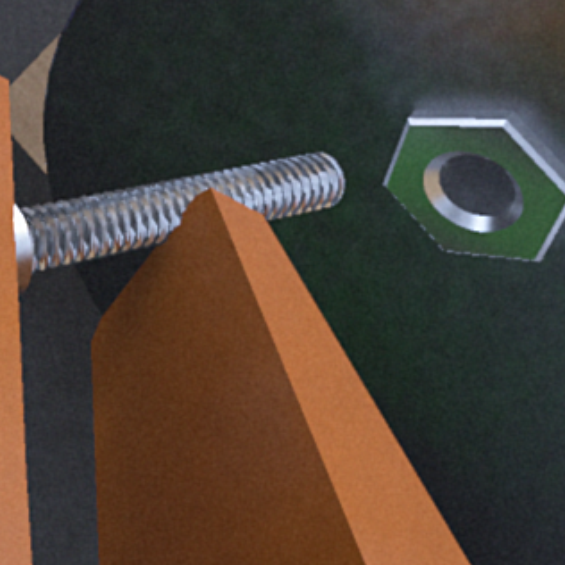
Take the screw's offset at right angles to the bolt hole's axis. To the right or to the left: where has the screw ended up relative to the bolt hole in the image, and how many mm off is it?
To the left, 10.3 mm

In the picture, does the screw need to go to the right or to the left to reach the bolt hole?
It needs to go to the right.

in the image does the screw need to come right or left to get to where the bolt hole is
right

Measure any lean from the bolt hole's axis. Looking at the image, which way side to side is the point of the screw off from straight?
Right

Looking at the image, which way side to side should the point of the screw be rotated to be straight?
Left

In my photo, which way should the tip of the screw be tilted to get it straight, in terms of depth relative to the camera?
Toward the camera

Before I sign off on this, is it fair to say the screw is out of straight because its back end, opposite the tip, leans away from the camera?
No
